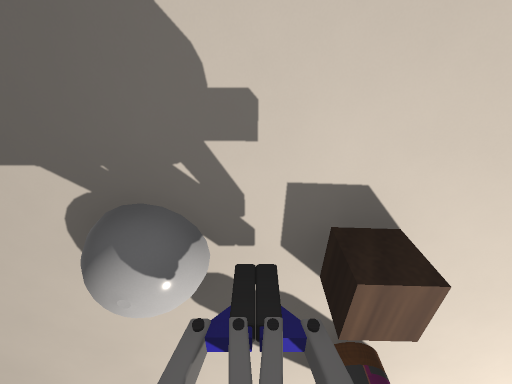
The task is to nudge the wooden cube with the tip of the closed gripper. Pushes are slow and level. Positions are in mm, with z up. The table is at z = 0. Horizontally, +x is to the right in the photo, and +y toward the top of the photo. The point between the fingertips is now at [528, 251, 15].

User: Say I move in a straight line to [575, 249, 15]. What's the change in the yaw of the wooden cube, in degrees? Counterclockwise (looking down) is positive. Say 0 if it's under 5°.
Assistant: 0

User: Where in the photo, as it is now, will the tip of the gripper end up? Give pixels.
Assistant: [347, 275]

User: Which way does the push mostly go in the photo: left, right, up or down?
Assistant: right
